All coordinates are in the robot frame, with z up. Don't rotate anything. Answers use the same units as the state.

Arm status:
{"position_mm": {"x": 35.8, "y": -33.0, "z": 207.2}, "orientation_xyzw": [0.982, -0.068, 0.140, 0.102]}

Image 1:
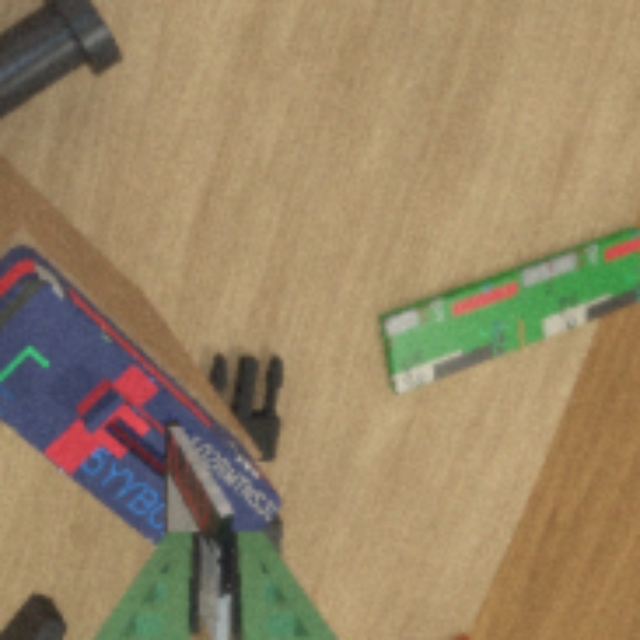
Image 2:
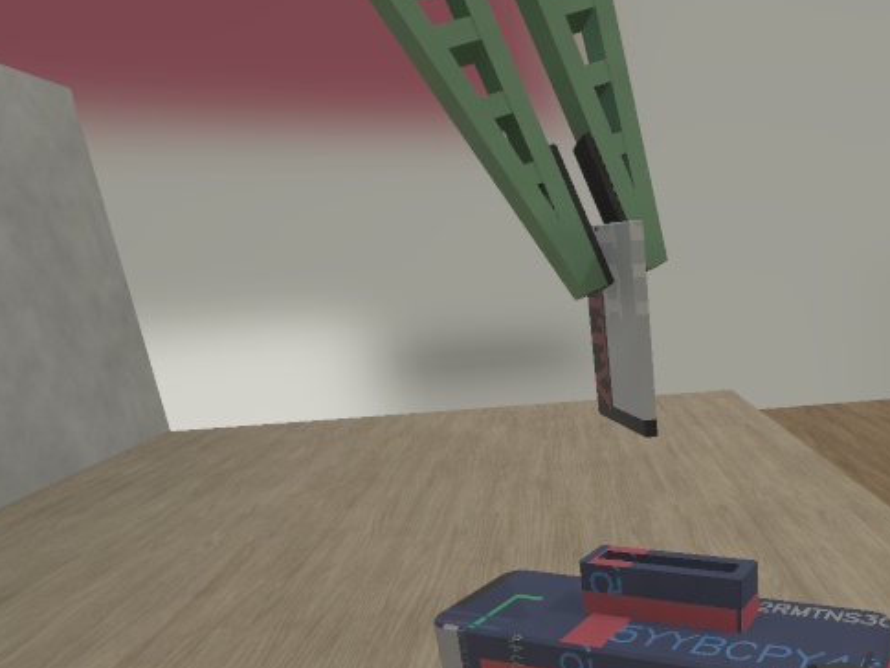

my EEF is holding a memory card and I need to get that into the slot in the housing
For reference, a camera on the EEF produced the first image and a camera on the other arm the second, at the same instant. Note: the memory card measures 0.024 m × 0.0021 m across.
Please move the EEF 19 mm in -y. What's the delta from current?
{"x": 0.0, "y": -19.0, "z": 0.0}
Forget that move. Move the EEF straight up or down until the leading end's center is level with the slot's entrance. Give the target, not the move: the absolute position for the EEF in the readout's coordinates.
{"x": 35.8, "y": -33.0, "z": 184.0}
